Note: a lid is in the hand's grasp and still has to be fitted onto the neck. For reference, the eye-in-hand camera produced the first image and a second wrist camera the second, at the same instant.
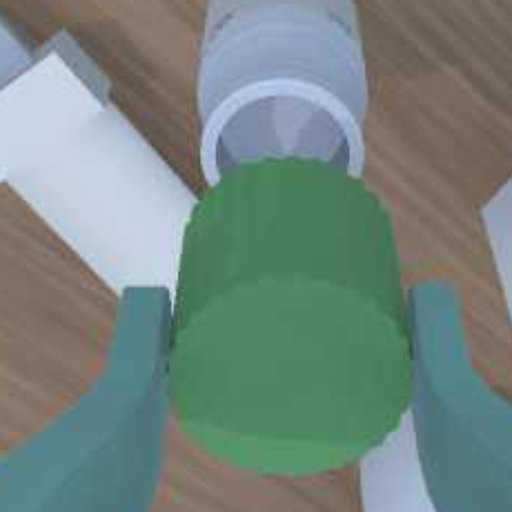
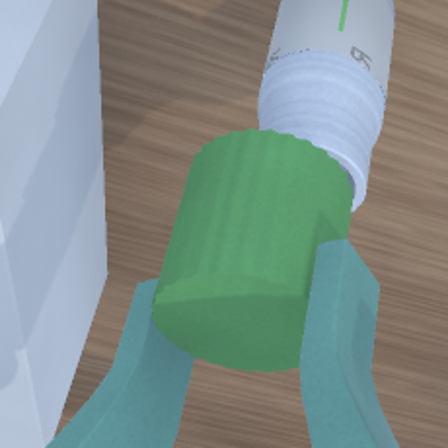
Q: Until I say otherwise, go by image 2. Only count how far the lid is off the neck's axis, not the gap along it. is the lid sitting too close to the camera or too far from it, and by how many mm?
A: too close to the camera, 7.3 mm
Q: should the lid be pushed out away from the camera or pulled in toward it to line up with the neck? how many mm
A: pushed out away from the camera, 7.3 mm
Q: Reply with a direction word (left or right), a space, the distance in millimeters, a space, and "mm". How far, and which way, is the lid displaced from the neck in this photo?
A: left 6.2 mm
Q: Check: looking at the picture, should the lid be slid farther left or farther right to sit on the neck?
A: Farther right
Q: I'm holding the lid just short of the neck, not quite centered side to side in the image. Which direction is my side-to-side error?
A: Leftward.
